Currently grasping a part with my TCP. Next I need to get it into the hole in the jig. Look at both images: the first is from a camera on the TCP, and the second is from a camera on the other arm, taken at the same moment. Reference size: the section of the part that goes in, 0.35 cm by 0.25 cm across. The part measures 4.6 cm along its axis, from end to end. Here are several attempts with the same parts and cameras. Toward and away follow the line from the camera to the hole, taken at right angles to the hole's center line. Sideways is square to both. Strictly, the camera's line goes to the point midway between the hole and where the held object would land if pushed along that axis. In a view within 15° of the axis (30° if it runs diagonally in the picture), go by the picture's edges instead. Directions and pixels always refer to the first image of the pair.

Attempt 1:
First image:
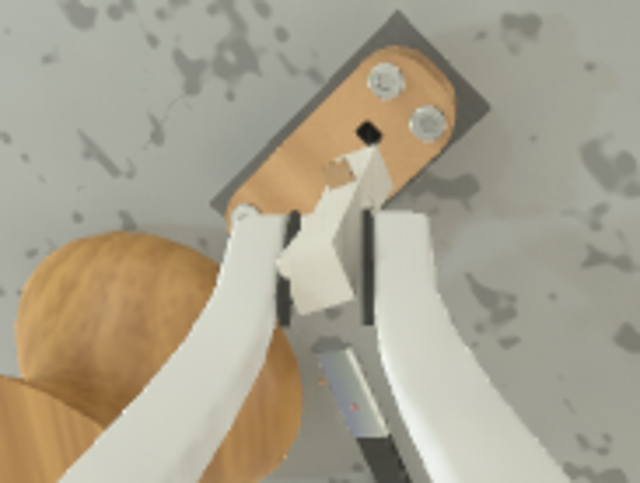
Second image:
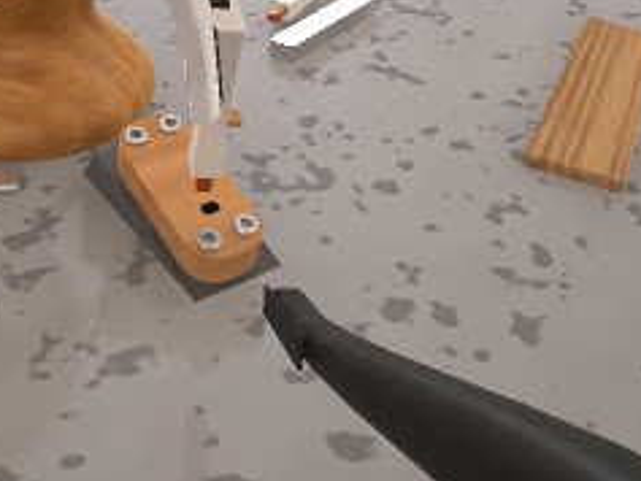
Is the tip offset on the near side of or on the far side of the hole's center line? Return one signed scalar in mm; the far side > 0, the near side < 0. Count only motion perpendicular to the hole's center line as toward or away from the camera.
1.2
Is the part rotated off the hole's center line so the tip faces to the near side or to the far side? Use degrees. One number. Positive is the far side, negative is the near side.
0
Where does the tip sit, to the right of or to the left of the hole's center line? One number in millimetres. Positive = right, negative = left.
2.1

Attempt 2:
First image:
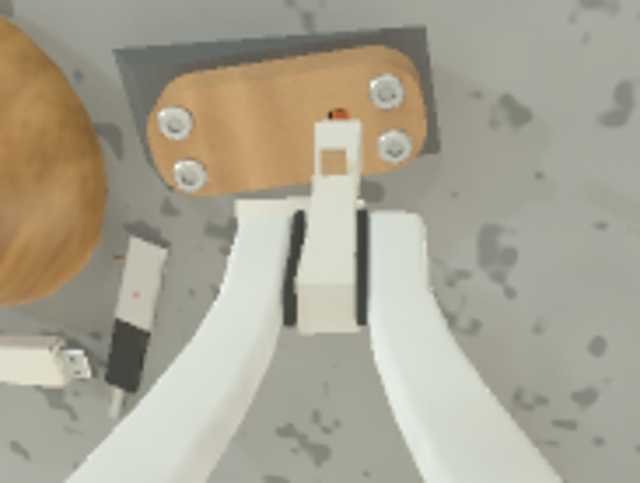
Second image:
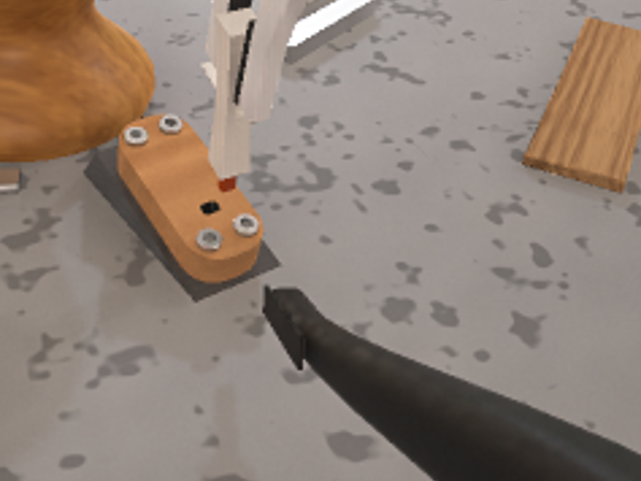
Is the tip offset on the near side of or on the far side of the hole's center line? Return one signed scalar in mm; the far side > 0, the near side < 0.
-3.0
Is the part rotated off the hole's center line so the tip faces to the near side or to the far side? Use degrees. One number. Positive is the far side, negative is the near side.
-4
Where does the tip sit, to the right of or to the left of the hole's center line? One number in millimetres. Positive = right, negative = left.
0.2

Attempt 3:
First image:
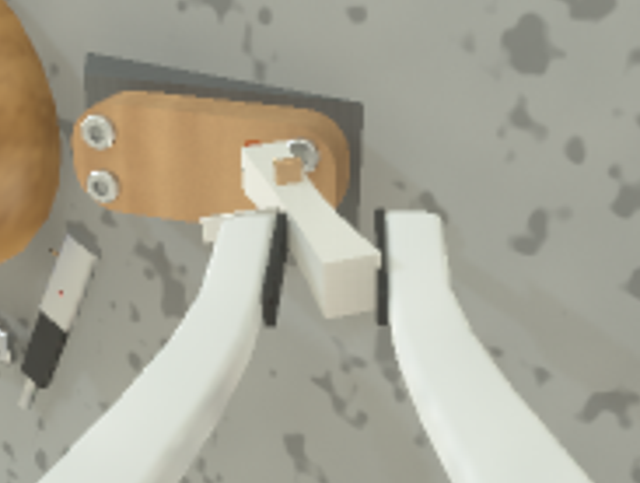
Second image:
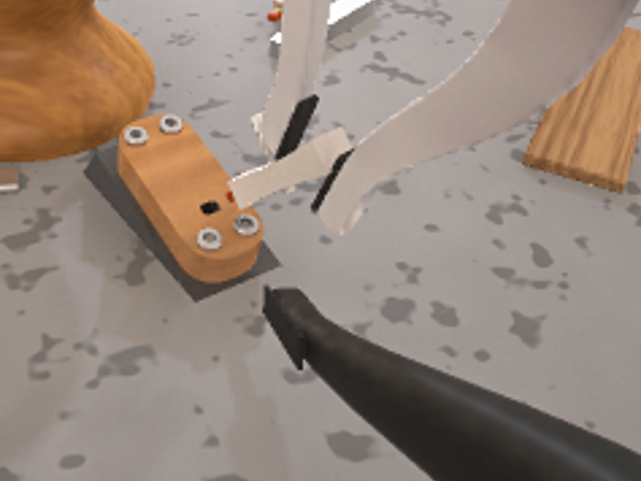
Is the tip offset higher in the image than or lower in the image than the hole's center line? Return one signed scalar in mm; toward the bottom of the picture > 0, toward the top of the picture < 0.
-4.9
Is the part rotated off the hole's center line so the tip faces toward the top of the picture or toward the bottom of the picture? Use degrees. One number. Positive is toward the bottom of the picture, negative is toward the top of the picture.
-2
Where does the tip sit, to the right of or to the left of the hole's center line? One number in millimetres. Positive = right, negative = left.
1.5

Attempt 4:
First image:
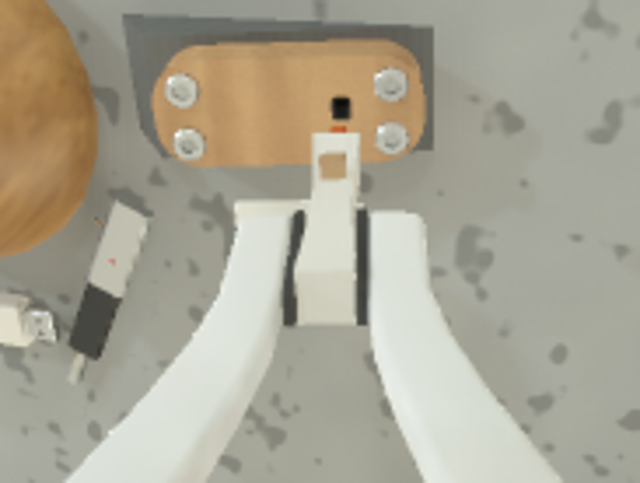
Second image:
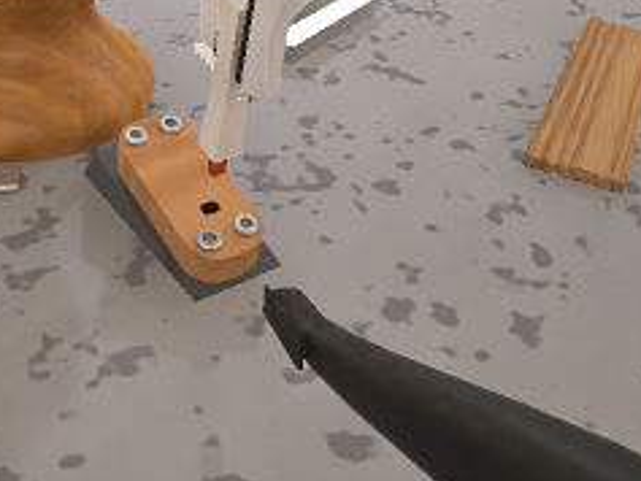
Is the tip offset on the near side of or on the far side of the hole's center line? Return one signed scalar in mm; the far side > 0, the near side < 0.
0.0
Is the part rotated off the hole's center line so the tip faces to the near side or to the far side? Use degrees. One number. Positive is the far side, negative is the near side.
0
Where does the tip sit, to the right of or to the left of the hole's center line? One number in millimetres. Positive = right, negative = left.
0.0

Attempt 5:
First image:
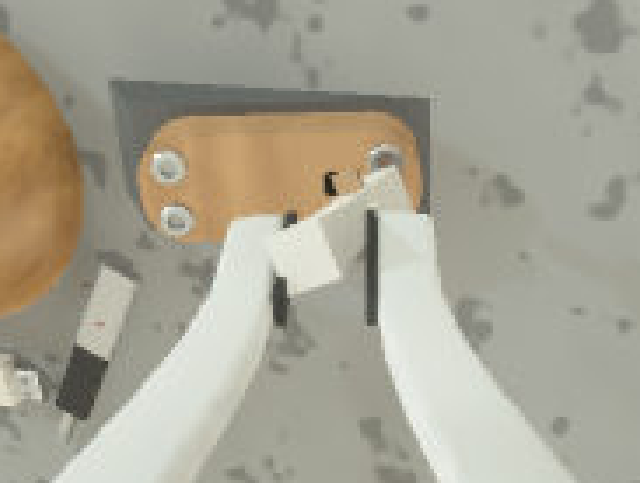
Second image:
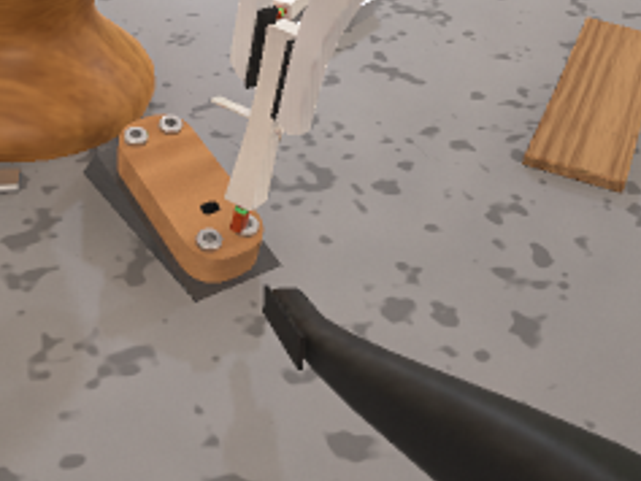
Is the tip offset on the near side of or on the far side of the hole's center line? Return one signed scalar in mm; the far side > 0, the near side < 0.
-1.3
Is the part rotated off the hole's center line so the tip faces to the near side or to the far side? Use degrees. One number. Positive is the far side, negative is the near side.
15
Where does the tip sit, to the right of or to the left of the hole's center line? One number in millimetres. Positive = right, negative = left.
9.5
